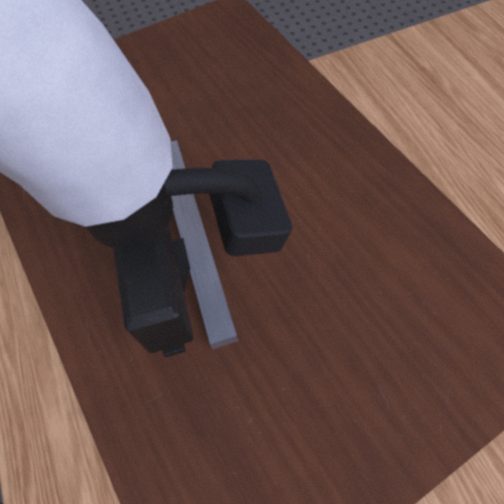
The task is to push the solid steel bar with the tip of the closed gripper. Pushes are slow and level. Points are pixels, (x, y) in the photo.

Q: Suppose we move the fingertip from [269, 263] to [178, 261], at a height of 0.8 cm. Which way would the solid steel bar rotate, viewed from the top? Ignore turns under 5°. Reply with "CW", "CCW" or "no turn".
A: CW

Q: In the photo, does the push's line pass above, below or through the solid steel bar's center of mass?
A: Below it

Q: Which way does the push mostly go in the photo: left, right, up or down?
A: left
